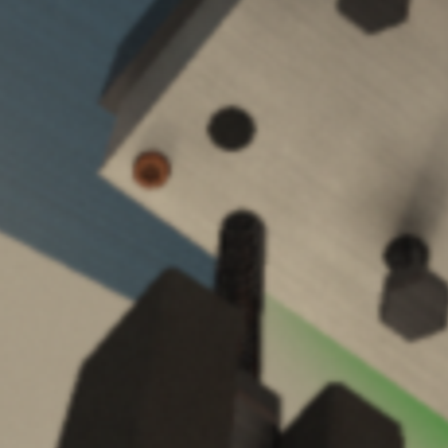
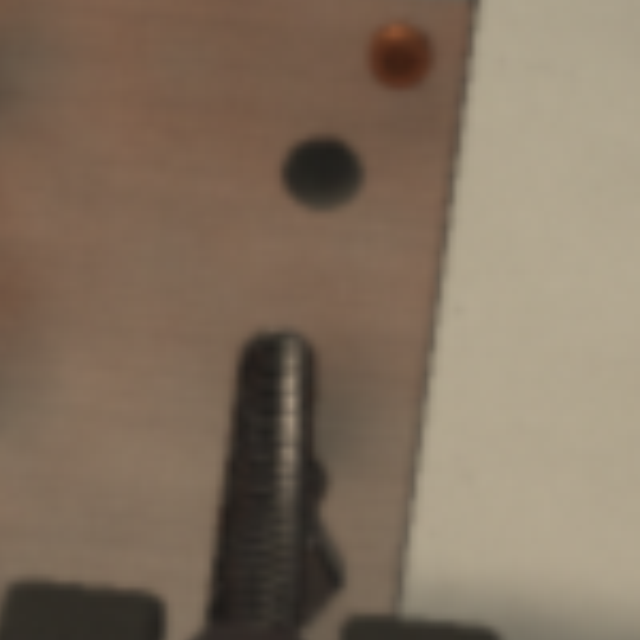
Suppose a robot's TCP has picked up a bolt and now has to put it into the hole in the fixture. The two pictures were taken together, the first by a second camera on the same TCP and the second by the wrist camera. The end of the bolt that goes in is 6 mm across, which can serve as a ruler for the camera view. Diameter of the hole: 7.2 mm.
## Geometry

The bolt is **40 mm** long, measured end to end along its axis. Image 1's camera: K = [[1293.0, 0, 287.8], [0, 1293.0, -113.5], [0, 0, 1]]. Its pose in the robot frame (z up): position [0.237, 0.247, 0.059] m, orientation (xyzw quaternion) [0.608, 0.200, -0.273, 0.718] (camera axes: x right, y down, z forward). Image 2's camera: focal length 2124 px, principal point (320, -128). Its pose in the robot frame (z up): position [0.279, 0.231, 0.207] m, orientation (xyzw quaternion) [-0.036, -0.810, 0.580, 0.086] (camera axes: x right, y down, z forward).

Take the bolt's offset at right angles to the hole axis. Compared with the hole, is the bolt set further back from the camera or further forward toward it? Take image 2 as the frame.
Further back
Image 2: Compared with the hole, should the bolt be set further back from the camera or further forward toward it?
Further forward
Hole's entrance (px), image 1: (231, 129)
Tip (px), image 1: (242, 229)
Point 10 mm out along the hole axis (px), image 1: (228, 159)
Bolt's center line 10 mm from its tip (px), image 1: (240, 271)
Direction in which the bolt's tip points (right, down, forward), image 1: [0.00, -0.23, 0.97]
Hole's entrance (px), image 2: (322, 174)
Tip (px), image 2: (278, 360)
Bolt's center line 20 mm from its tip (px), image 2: (262, 523)
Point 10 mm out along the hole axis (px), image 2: (319, 228)
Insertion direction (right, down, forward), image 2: [0.03, -0.31, 0.95]
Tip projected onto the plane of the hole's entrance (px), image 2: (295, 184)
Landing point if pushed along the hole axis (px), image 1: (249, 131)
